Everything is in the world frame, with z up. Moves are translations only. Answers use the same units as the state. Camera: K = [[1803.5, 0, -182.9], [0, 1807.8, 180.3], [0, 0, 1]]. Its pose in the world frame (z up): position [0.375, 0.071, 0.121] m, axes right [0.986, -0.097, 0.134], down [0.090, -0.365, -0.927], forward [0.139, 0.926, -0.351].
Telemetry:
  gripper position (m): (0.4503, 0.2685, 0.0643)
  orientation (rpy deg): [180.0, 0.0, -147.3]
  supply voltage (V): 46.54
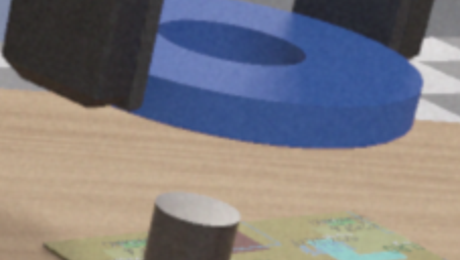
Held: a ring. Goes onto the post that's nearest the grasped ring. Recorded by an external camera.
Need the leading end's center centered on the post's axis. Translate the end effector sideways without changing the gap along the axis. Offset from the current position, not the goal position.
(0.0010, 0.0014, 0.0000)
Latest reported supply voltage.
46.54 V
